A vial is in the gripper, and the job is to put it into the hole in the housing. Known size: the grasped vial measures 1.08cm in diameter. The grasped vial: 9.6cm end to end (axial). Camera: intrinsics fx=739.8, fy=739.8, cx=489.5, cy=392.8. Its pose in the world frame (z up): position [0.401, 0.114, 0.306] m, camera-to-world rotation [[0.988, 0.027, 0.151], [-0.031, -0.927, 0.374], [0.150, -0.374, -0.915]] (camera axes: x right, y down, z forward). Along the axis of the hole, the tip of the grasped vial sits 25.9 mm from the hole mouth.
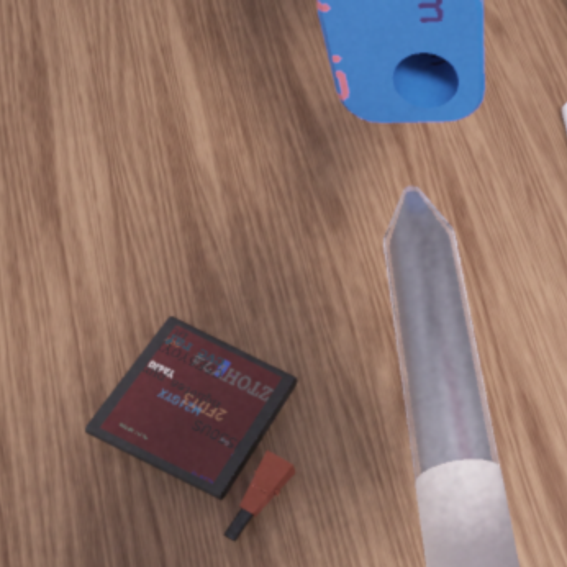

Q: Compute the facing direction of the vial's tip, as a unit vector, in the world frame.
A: [-0.12, 0.98, -0.13]
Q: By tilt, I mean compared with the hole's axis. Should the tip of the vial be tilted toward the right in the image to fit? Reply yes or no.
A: yes
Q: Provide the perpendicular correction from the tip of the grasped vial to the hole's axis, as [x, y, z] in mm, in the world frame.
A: [1.5, -0.1, -0.5]
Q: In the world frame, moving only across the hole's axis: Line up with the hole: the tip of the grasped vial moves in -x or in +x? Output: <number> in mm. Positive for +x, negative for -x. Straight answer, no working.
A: 1.5
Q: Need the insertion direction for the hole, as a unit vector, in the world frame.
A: [0.04, 0.99, -0.10]
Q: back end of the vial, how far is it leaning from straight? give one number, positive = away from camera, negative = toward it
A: -2°
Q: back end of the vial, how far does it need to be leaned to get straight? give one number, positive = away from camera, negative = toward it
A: +2°
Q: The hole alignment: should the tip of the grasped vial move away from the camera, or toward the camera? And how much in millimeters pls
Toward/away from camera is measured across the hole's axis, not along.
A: Away, 0.5 mm
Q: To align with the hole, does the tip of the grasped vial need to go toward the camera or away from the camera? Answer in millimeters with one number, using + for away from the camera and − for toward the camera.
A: 0.5
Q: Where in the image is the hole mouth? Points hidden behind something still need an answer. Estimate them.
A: [425, 81]
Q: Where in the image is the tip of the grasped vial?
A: [411, 192]
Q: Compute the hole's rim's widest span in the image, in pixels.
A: 66 px
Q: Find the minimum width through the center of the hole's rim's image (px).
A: 55 px
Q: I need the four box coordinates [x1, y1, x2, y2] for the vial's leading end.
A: [402, 185, 420, 198]
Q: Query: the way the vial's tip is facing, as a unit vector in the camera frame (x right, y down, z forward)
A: [-0.17, -0.87, 0.47]
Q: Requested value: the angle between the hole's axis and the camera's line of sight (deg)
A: 39 degrees
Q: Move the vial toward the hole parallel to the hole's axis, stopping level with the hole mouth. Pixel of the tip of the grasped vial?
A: [417, 78]
